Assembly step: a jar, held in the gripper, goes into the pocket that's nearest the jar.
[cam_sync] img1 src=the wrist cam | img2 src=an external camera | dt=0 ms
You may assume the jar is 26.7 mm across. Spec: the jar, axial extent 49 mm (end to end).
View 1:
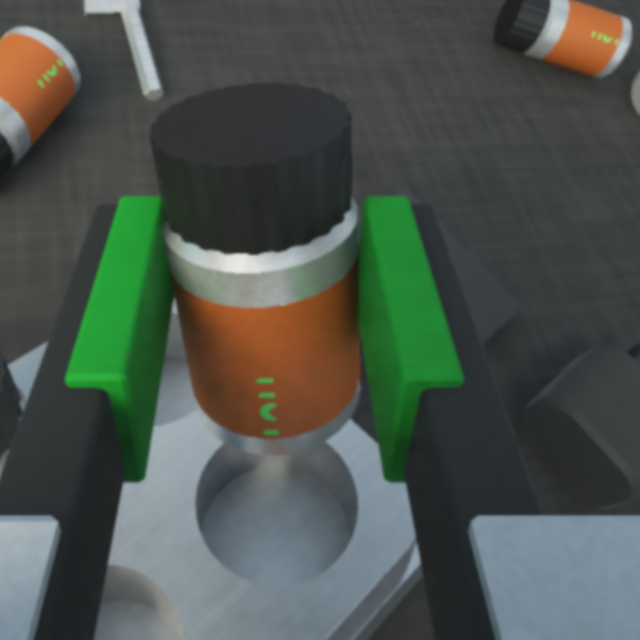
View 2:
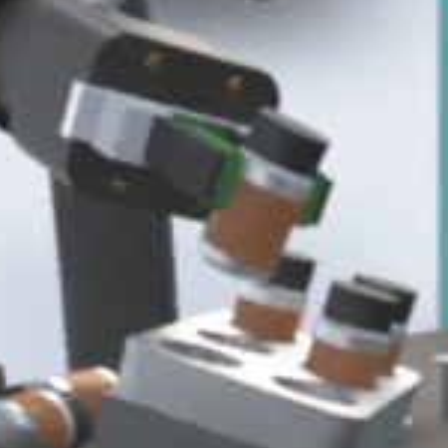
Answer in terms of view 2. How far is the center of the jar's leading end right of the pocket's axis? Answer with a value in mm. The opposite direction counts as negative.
+1.6

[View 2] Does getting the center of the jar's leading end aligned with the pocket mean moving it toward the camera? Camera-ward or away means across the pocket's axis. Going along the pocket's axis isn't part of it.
no

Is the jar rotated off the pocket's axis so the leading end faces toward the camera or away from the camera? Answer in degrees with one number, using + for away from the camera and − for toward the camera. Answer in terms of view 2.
+5

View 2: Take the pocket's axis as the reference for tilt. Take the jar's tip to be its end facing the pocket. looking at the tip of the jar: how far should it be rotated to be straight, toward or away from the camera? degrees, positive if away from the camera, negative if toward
-5°

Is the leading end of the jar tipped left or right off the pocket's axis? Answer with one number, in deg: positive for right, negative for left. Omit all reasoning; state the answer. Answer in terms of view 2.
-9

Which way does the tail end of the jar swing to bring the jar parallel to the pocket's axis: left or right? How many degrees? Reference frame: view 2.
left, 9 degrees
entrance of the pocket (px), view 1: [276, 497]
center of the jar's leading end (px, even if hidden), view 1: [277, 394]
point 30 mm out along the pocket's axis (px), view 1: [278, 409]
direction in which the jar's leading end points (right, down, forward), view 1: [0.08, 0.86, 0.51]
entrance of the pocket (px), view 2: [201, 352]
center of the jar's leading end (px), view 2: [230, 267]
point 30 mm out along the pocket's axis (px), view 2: [226, 265]
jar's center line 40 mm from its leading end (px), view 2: [283, 152]
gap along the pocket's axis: 30.2 mm
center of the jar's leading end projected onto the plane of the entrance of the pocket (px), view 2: [206, 355]
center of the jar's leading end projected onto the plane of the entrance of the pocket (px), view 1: [275, 484]
